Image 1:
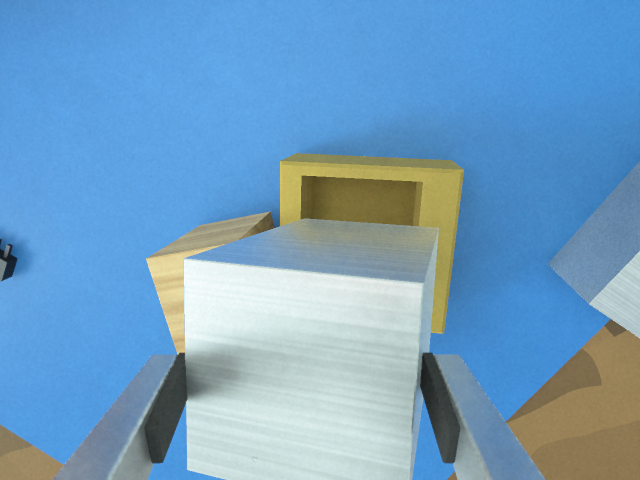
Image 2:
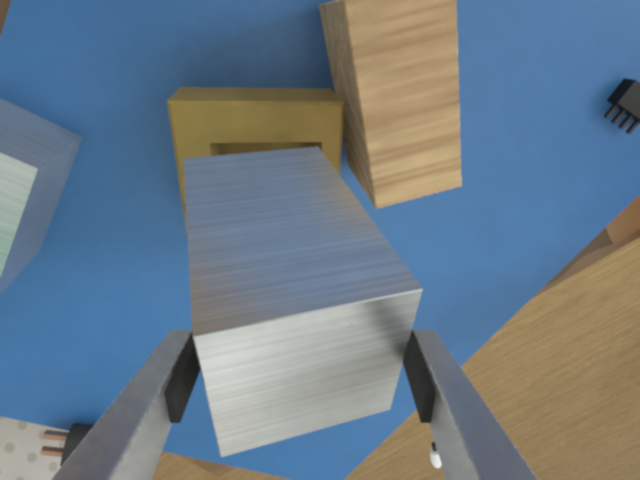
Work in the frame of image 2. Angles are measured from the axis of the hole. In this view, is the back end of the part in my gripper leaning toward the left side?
No
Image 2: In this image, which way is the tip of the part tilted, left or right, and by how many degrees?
Left, 9 degrees
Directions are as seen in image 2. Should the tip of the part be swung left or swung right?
It should be swung right.
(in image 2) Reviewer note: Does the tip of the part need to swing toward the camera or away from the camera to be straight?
The tip needs to swing 7° away from the camera.
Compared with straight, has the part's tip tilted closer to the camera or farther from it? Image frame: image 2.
Closer to the camera.
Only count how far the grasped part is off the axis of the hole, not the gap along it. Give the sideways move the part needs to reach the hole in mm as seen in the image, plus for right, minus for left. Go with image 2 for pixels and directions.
+5.8 mm
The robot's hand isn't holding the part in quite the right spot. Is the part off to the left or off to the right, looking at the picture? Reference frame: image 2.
It's off to the left.
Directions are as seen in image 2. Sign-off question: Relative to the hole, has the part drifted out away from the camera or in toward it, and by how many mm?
In toward the camera, 10.2 mm
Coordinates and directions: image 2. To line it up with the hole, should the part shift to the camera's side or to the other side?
the other side
